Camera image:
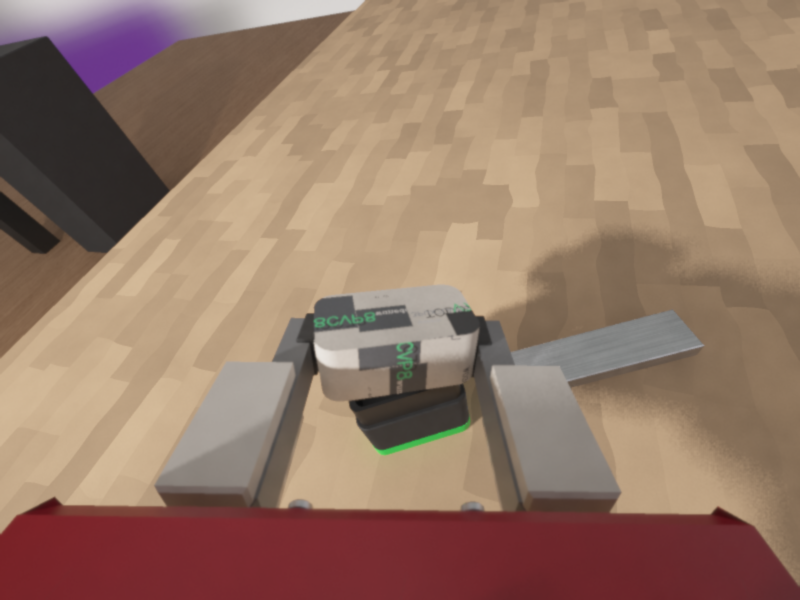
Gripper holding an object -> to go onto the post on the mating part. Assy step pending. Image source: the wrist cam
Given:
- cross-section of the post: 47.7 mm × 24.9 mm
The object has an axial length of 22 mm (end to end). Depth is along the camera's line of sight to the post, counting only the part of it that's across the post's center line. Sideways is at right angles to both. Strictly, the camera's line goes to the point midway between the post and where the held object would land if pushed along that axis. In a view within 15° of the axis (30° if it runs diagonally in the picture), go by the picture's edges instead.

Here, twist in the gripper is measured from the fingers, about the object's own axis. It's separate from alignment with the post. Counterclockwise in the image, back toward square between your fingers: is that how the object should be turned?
No
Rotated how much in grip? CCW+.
+12°
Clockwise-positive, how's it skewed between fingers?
-12°
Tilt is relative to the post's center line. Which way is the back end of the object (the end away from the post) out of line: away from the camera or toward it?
Away from the camera
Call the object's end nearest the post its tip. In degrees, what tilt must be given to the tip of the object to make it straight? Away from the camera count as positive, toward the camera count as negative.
+13°
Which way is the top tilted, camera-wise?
Away from the camera.
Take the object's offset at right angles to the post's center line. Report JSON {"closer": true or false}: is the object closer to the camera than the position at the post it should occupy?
{"closer": true}
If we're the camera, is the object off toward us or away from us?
toward us
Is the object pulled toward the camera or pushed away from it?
pulled
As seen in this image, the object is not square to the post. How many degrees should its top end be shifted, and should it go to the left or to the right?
17 degrees, to the left
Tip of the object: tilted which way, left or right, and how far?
17° to the left
